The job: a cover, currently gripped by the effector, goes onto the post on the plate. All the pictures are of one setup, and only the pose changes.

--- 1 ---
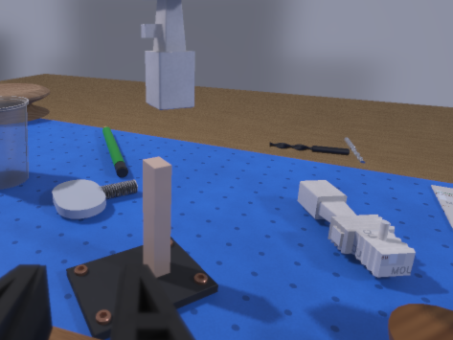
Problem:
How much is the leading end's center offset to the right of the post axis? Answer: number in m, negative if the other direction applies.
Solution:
0.005
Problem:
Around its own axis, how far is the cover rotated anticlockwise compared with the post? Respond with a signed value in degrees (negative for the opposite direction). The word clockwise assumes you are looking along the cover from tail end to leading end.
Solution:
-9
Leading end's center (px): (169, 104)

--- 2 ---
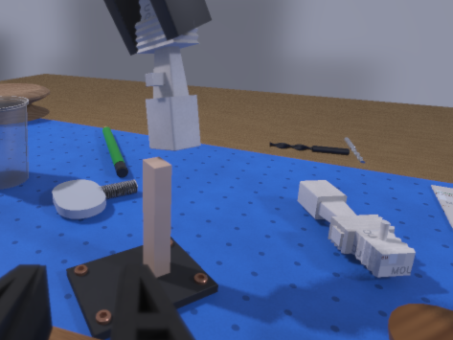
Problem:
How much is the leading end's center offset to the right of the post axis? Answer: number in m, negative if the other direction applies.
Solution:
0.008
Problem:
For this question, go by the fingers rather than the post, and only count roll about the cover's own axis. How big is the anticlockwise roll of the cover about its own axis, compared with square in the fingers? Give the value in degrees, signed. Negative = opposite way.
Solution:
9
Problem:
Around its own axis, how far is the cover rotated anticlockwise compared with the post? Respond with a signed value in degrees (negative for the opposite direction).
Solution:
9
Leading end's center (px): (174, 147)

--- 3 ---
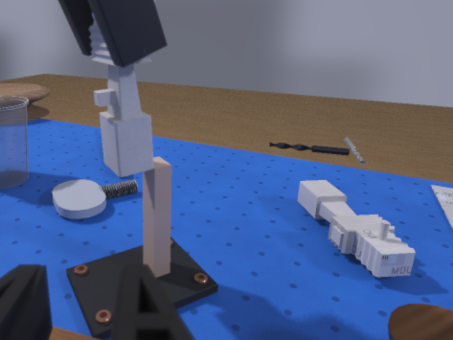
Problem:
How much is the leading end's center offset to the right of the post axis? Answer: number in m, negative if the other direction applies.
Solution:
-0.012
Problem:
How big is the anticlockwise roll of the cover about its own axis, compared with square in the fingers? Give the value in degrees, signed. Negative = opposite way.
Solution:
0
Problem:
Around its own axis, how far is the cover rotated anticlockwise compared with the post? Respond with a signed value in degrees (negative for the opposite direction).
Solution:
0
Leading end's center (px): (128, 165)

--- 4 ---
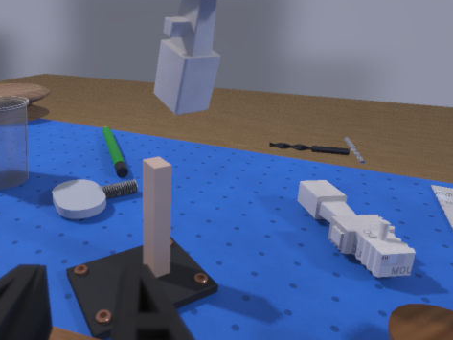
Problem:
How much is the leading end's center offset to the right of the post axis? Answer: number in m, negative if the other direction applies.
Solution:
0.009
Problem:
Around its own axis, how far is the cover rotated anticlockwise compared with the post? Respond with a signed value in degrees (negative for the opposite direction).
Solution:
1
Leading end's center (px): (180, 101)

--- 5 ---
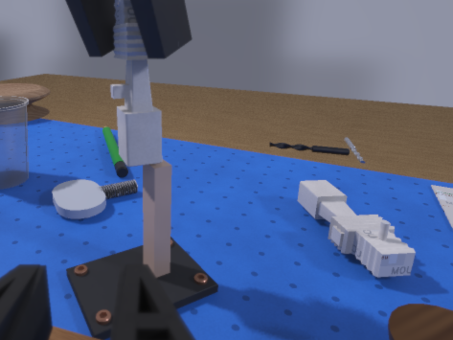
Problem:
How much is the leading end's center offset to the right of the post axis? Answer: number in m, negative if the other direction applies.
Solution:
-0.007
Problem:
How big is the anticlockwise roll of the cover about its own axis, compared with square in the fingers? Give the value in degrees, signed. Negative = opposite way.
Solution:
-30
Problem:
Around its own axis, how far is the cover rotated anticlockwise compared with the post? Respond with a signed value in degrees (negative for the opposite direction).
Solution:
-10
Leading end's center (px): (139, 158)

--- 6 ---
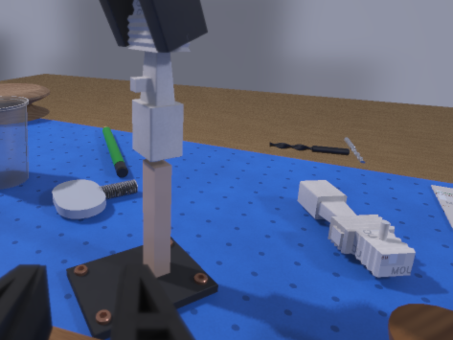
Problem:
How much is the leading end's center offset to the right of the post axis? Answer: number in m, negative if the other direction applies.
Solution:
0.000
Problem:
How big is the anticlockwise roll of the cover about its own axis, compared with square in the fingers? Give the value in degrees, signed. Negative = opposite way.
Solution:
0
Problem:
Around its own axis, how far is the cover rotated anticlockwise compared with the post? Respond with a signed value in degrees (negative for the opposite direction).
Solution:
0
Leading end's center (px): (156, 152)

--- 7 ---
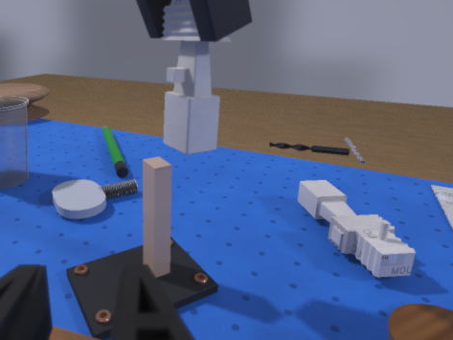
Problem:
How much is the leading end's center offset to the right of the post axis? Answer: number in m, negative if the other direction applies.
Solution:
0.013
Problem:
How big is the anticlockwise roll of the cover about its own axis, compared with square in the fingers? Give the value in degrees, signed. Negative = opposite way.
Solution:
0
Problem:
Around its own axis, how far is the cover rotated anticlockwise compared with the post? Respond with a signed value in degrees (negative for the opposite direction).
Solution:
2
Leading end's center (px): (189, 146)

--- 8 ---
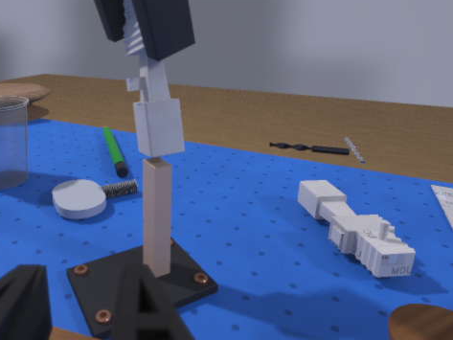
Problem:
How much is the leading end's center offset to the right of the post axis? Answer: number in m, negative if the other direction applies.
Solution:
0.002
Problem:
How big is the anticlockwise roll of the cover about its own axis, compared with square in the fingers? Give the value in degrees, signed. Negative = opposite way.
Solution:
-11
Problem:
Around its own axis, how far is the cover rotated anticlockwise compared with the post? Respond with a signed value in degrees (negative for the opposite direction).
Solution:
-8
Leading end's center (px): (161, 151)
